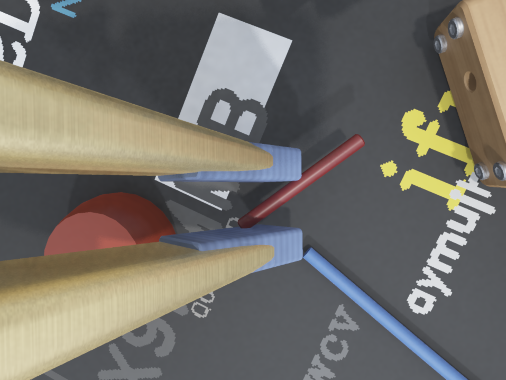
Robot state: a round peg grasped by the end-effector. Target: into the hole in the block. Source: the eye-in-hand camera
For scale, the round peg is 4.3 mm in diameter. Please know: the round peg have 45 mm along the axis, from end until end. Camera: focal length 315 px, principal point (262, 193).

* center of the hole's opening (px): (470, 81)
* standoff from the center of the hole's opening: 32.3 mm
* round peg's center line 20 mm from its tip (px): (305, 179)
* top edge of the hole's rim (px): (467, 72)
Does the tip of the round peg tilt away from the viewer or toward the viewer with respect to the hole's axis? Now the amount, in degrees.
5 deg away
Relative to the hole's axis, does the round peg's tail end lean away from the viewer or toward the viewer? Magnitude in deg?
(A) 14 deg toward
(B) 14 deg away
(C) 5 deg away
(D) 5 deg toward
D
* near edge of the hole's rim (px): (474, 79)
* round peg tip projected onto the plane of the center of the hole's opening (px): (476, 99)
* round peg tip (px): (361, 138)
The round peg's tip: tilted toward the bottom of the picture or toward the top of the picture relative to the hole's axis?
up
